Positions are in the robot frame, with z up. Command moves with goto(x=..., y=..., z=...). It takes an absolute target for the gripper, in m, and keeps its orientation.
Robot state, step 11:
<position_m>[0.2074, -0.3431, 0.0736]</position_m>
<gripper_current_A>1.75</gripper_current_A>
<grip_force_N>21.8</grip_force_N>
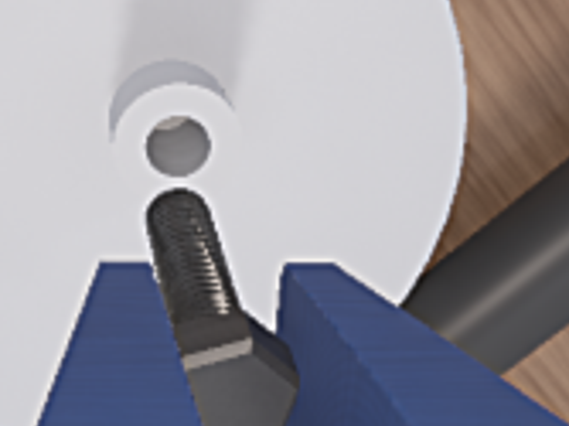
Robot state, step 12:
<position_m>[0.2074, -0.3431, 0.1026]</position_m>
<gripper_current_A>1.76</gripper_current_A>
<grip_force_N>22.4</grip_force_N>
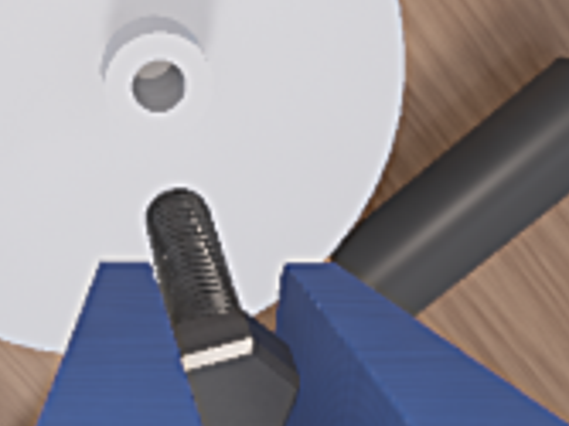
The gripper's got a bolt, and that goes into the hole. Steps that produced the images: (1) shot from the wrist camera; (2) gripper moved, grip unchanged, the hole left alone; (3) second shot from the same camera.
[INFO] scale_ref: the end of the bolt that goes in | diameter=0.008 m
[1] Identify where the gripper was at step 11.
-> [0.2074, -0.3431, 0.0736]
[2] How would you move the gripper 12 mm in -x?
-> goto(x=0.1954, y=-0.3431, z=0.1026)
